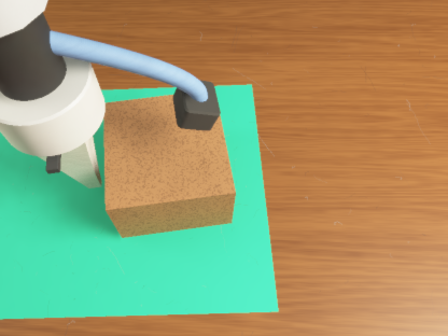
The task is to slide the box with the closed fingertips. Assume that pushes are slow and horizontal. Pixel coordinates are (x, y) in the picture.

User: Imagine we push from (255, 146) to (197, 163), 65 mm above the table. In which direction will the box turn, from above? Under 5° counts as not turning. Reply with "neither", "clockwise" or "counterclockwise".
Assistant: clockwise
